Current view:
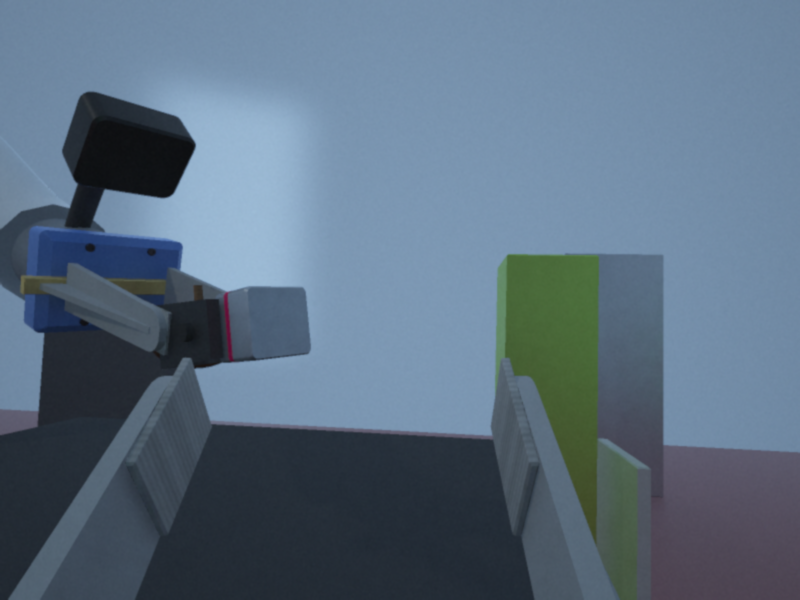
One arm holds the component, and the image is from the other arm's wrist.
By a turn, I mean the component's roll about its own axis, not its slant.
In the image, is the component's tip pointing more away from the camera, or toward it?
toward
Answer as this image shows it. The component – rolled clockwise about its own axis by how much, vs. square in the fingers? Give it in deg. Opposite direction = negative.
0
